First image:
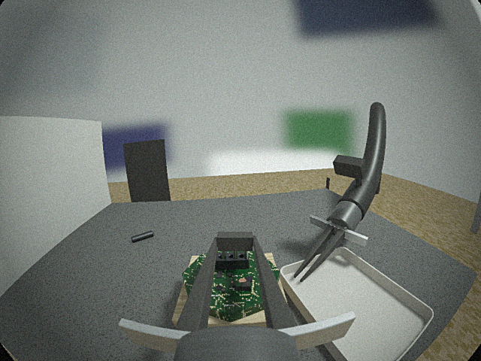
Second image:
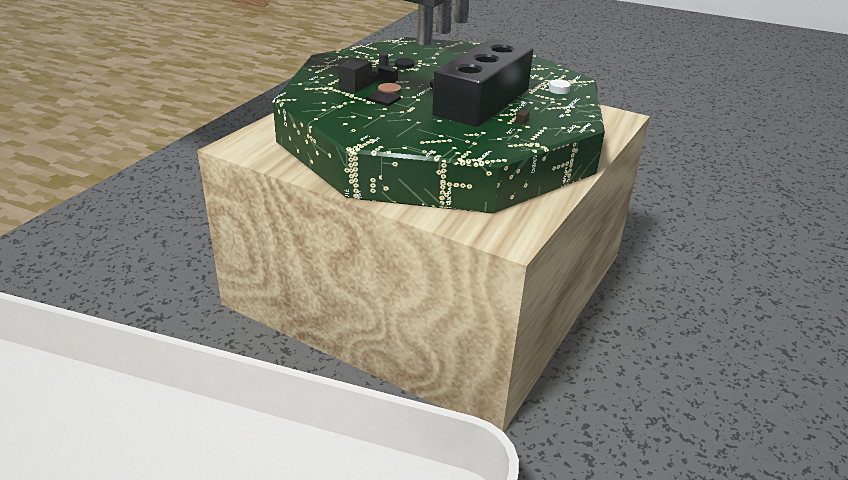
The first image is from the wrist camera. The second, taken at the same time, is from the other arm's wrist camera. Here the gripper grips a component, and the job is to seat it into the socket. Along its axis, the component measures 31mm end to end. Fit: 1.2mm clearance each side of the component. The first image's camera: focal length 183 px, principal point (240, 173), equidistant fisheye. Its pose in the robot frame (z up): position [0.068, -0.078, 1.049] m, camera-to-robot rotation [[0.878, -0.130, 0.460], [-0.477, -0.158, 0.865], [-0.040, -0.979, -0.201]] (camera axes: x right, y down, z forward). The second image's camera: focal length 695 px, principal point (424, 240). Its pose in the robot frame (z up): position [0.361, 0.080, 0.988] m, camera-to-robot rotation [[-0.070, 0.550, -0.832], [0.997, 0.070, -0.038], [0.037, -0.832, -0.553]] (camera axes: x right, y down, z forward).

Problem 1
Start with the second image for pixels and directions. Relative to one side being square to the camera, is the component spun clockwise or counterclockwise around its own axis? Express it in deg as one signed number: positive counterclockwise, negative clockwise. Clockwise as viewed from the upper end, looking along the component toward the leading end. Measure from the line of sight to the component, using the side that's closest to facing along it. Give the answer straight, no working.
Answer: -28.2
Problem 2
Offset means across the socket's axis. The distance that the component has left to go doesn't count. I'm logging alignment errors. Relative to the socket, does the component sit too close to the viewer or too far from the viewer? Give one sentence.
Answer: It sits too far from the viewer.
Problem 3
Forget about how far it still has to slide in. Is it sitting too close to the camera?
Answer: No
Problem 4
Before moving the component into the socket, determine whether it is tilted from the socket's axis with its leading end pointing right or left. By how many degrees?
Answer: left, 0.5°
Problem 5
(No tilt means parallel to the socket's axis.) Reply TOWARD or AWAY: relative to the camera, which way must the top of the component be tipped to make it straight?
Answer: AWAY
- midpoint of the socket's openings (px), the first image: (231, 256)
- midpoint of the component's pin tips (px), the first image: (235, 258)
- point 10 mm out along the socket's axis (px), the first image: (230, 249)
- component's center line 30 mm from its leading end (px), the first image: (235, 235)
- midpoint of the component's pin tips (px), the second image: (443, 31)
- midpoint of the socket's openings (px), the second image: (486, 58)
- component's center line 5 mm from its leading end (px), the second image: (444, 15)
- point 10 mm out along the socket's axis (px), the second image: (489, 27)
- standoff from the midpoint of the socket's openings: 0.007 m
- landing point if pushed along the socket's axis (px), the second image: (442, 53)
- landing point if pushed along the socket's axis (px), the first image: (235, 263)
